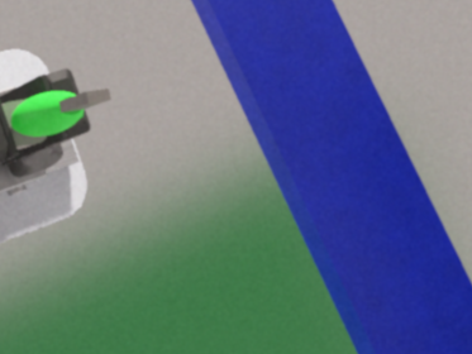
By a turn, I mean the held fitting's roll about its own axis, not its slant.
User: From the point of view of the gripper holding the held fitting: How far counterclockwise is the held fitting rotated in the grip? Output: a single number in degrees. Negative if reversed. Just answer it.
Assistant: 8
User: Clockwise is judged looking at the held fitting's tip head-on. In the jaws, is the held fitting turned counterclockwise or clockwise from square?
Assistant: Clockwise
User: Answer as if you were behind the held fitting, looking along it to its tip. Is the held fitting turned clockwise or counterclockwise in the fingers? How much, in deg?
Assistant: 8 deg counterclockwise
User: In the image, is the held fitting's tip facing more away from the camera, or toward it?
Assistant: Toward
